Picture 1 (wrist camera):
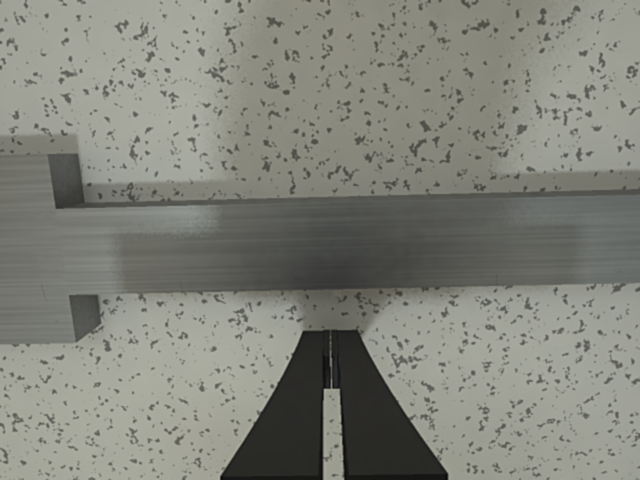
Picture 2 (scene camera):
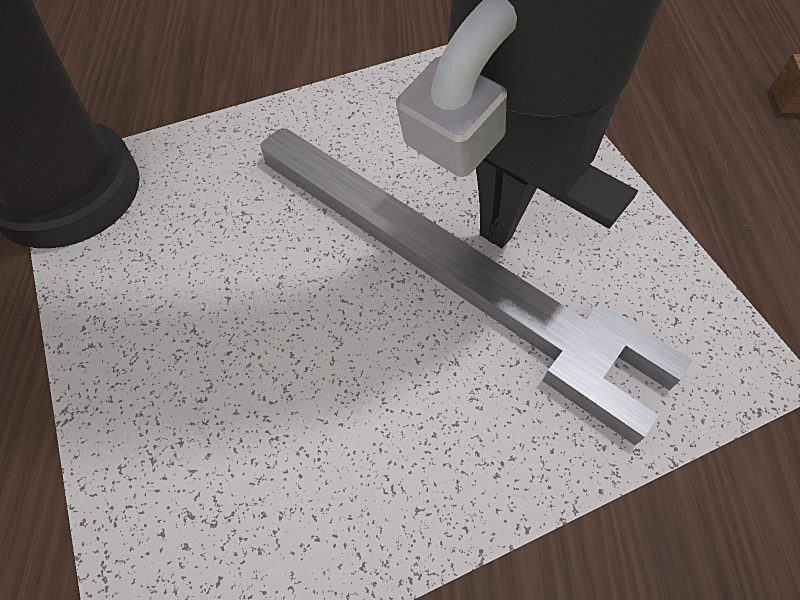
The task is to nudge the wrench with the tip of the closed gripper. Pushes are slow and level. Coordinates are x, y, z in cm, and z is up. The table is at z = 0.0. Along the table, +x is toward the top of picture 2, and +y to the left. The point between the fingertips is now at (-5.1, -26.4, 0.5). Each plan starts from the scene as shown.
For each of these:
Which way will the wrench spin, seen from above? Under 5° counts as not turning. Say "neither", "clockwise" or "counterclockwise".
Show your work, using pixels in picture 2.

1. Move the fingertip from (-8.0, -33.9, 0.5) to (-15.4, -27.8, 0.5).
Center of mass: (459, 267)
Path: (632, 278) to (540, 404)
Looking along the push, its line passes 7.9 cm left of the center of mass.
Pushing on the left turns it clockwise.
Answer: clockwise

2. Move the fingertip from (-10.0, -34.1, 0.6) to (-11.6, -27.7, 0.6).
Center of mass: (459, 267)
Path: (644, 307) to (531, 334)
Looking along the push, its line passes 5.0 cm left of the center of mass.
Pushing on the left turns it clockwise.
Answer: clockwise
